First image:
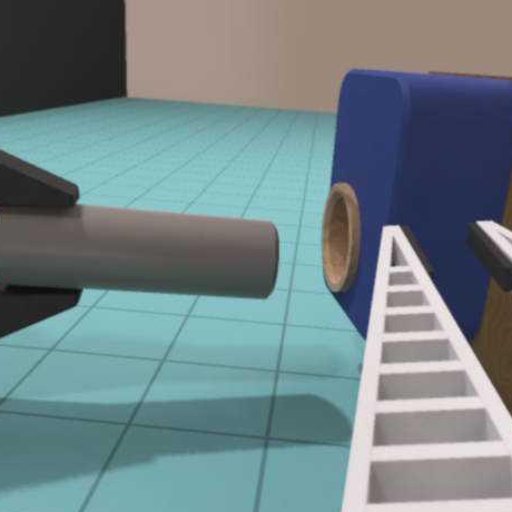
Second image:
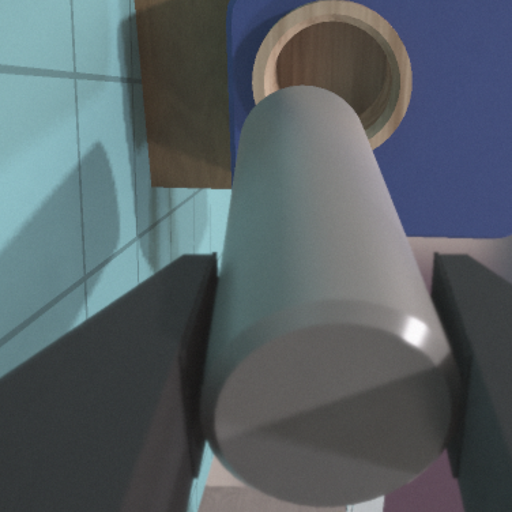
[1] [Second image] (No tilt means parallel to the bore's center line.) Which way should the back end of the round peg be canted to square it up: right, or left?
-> It should be canted left.
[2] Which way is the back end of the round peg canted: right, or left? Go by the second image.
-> It's canted right.
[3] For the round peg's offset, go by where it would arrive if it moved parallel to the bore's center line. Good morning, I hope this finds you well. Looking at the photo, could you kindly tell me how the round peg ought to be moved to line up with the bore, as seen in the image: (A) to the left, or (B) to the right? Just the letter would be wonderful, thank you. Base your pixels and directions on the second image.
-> B
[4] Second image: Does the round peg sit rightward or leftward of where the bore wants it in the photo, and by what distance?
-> Leftward, 7.0 mm
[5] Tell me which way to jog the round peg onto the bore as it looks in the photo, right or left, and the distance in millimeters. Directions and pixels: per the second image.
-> Right, 7.0 millimeters
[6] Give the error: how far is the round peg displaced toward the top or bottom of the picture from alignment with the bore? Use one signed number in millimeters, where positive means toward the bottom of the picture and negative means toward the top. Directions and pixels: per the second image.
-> +7.9 mm
